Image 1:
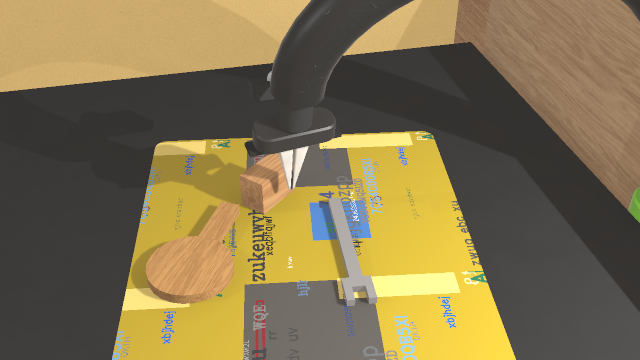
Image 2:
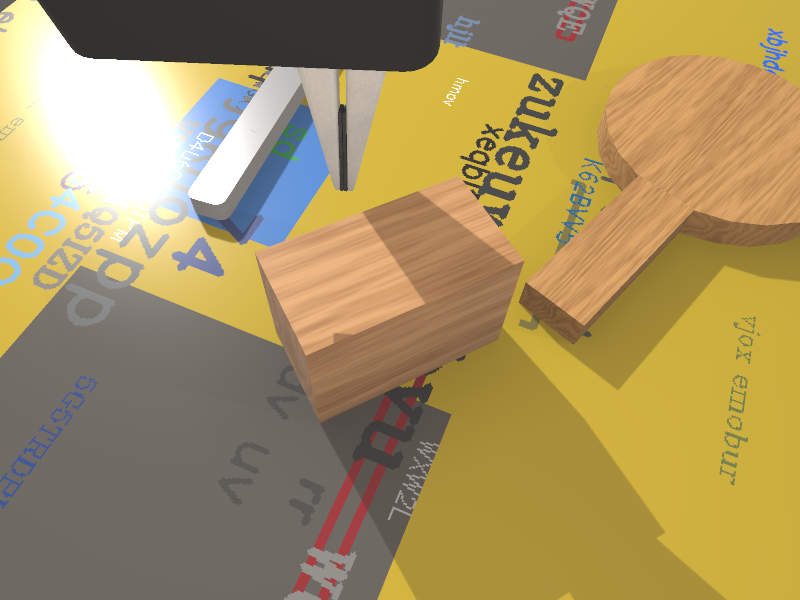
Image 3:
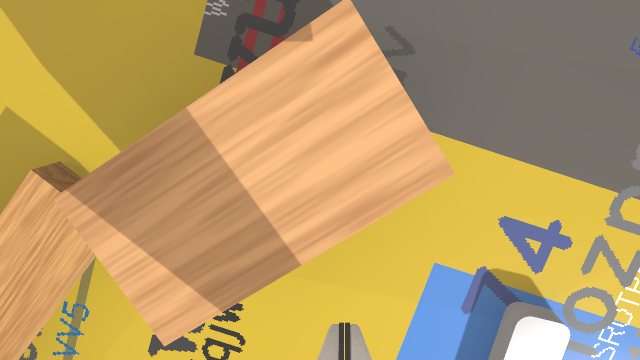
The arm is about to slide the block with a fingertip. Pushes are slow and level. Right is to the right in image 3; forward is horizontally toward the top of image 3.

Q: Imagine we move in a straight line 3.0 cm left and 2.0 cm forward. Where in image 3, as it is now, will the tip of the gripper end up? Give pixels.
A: [217, 251]

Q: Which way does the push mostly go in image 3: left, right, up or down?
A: left

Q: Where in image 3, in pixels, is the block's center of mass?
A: [267, 165]

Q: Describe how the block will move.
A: It slides, and turns clockwise by about 20° (seen from above).

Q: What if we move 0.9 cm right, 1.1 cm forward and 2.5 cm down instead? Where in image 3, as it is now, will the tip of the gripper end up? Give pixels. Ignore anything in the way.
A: [377, 253]

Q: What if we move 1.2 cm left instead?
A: [296, 330]
